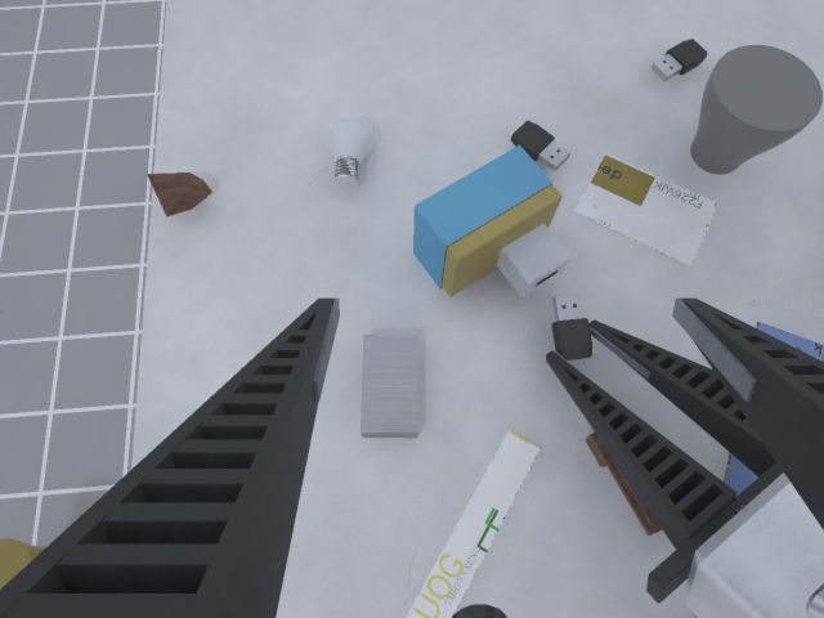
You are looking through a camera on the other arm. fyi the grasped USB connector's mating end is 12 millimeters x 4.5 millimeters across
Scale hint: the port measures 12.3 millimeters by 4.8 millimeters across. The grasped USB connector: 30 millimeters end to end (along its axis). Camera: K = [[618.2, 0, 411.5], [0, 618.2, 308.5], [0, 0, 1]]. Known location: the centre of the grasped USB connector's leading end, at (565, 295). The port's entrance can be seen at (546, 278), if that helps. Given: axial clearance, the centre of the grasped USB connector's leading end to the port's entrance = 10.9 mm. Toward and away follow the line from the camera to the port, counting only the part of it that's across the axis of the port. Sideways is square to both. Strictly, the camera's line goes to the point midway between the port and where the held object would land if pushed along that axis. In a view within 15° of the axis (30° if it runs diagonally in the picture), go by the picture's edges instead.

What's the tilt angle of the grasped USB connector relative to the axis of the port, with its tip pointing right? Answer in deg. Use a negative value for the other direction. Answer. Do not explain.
29
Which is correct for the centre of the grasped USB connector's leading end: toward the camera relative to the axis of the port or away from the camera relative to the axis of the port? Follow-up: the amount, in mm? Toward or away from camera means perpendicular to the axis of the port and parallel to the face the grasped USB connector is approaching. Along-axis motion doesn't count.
Hard to tell from this view: somewhere between 2.0 mm toward and 10.0 mm away. A closer look or another angle would help.
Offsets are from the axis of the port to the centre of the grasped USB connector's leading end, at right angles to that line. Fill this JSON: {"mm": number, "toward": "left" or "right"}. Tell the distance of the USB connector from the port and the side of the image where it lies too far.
{"mm": 1.6, "toward": "right"}
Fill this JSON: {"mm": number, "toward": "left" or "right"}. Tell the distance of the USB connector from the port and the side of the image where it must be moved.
{"mm": 1.6, "toward": "left"}
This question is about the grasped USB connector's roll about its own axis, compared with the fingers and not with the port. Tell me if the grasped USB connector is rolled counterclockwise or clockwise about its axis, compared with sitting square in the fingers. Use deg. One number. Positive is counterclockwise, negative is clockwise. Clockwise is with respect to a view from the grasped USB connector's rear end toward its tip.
-2
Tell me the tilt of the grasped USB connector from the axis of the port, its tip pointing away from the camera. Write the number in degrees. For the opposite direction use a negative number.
-1
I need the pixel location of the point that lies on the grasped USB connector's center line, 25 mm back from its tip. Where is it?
(574, 348)
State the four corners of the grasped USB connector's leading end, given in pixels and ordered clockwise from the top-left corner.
(551, 297), (555, 295), (579, 292), (575, 294)
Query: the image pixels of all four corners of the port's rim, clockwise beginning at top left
(537, 282), (558, 269), (556, 273), (535, 286)
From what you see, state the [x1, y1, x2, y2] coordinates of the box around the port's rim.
[535, 269, 558, 286]
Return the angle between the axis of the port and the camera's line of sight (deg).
78°
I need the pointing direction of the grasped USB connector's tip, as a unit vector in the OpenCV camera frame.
[-0.12, -0.98, 0.15]
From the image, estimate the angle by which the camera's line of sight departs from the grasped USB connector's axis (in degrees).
82°
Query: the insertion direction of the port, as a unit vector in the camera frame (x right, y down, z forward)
[-0.55, -0.78, 0.30]
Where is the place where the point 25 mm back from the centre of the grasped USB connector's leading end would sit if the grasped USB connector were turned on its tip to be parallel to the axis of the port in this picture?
(600, 337)
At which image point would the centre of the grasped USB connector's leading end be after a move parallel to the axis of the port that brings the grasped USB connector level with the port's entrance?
(550, 277)
